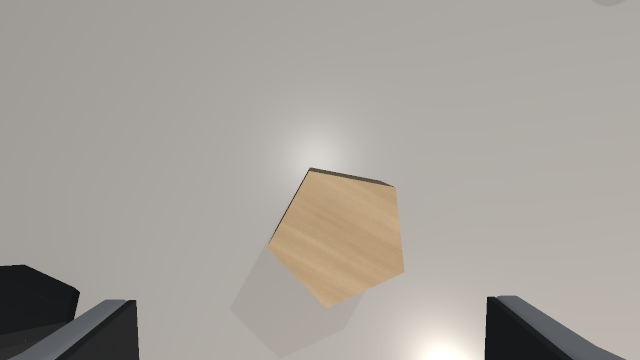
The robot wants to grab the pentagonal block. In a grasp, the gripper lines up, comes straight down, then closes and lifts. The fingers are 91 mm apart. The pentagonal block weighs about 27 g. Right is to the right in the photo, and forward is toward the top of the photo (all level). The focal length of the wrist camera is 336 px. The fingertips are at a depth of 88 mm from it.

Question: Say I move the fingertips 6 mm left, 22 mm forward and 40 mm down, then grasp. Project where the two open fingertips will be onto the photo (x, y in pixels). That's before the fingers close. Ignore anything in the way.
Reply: (174, 220) and (417, 218)

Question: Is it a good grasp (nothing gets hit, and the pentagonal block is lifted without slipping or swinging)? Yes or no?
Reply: Yes

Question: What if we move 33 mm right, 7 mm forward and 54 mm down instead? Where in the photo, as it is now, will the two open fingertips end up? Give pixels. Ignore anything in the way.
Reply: (284, 246) and (498, 245)
